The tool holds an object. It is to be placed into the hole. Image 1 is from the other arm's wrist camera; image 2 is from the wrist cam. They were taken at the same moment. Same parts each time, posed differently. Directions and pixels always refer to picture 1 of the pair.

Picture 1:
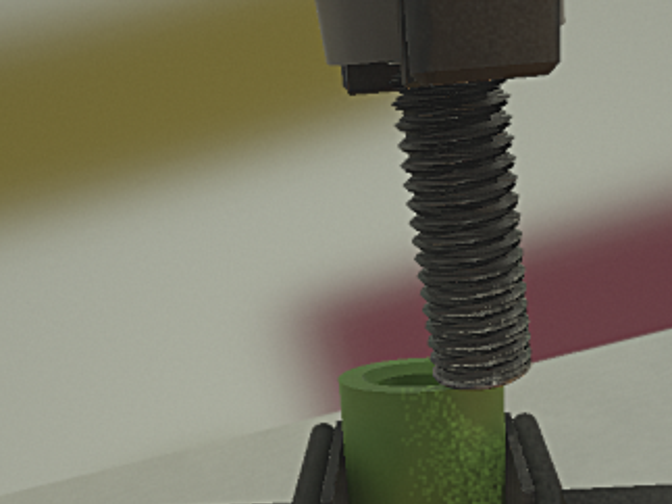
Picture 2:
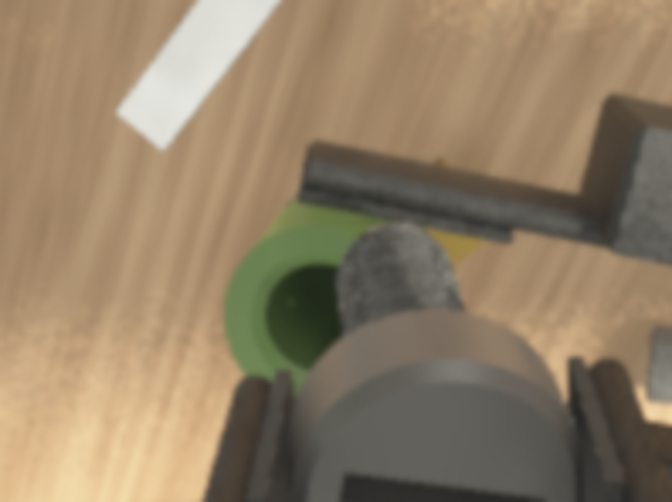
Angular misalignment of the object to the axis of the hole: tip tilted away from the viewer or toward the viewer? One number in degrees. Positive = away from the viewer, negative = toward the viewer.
12
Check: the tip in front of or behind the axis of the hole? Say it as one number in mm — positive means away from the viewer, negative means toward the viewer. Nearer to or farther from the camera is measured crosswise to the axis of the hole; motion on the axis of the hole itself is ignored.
-6.5

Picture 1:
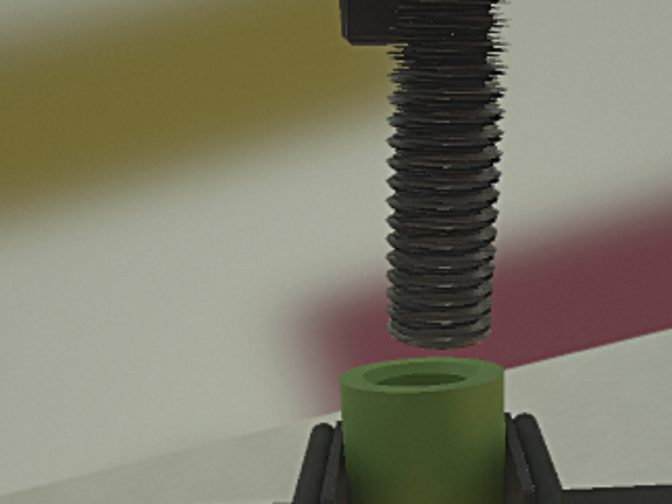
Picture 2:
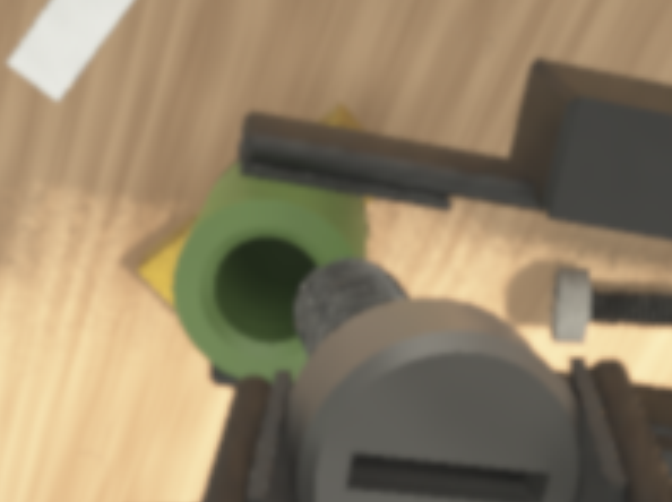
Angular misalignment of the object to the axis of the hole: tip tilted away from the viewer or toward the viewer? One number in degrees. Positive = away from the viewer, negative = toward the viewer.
11
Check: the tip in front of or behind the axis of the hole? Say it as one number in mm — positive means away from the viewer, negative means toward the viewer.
-8.8

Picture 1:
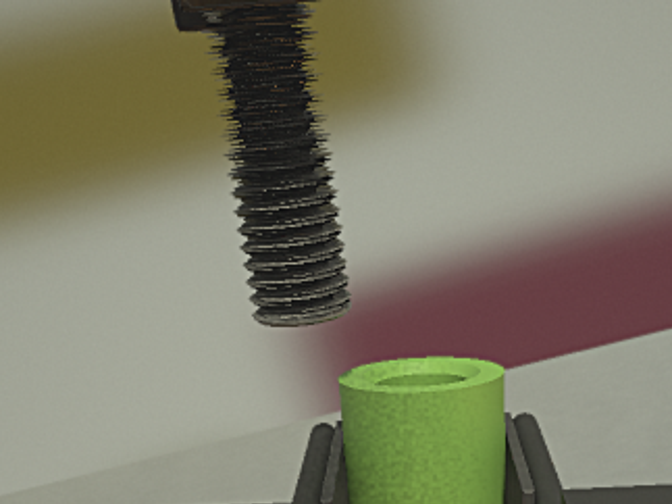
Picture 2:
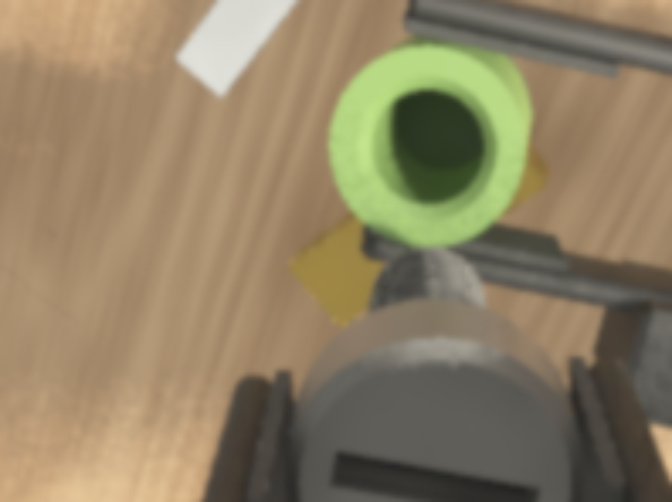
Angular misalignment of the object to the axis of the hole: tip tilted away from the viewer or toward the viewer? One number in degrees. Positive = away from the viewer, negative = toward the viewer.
7
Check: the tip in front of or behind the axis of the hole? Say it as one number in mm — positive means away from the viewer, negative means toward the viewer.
-2.8
